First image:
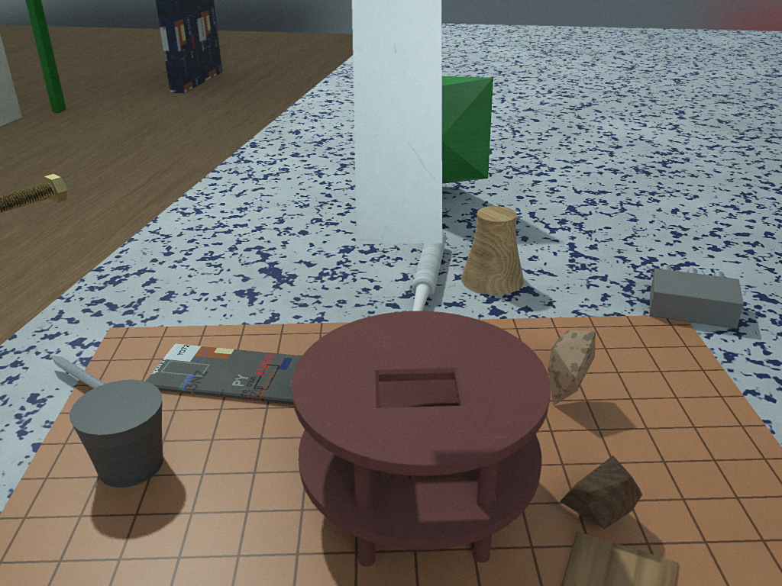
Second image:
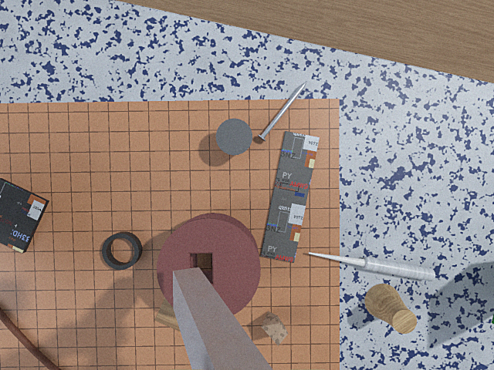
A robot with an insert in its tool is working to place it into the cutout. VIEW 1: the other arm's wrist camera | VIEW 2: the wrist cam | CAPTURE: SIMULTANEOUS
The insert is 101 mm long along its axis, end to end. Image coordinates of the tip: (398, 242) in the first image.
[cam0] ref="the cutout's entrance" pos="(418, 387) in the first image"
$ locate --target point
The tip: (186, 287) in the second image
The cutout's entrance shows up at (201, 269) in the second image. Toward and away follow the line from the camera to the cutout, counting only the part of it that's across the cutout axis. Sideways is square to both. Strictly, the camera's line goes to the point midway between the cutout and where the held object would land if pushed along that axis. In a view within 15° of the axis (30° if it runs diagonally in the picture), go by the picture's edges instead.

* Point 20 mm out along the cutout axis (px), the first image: (419, 327)
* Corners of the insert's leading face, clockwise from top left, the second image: (172, 270), (199, 267), (199, 303), (173, 308)
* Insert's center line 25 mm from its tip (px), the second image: (195, 307)
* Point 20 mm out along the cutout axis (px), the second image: (196, 279)
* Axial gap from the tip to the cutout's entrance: 46 mm
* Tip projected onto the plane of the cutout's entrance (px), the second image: (200, 261)
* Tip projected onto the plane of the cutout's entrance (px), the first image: (399, 388)
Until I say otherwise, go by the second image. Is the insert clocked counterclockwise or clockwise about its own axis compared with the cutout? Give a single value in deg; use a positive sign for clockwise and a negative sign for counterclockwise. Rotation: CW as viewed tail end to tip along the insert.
1
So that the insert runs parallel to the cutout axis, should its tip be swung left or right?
Right
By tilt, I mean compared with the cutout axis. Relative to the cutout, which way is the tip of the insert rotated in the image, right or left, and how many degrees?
Left, 20 degrees
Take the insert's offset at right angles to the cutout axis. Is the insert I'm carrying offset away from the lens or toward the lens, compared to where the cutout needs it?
It's offset toward the lens.
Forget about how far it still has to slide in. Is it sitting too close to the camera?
Yes
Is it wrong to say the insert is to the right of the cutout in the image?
Yes
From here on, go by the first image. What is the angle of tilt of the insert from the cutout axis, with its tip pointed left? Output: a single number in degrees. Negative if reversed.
-1
